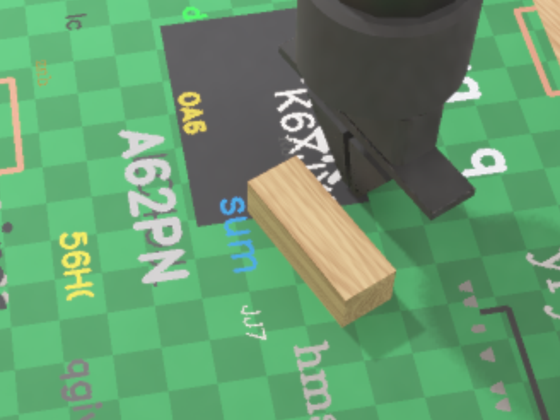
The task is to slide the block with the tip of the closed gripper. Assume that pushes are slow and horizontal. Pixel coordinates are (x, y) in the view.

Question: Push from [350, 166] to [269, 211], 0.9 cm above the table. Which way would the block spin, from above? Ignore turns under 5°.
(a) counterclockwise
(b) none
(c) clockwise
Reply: a
